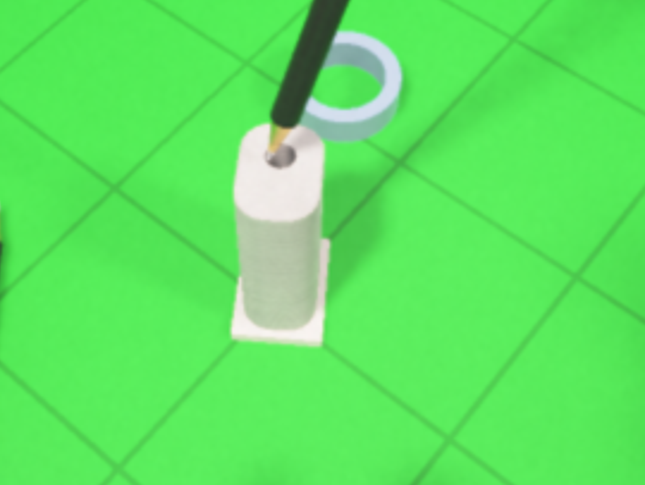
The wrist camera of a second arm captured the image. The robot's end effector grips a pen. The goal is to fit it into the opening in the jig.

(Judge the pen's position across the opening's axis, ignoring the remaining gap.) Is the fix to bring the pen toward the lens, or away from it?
Away from the lens, 3 mm.
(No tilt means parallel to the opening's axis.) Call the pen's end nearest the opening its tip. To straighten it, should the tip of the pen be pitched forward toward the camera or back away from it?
The tip should be pitched back away from the camera.
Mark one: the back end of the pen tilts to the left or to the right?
right
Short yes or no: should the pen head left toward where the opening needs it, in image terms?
No
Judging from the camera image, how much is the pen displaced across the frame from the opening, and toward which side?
3 mm toward the left
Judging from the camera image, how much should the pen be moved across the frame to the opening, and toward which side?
3 mm toward the right
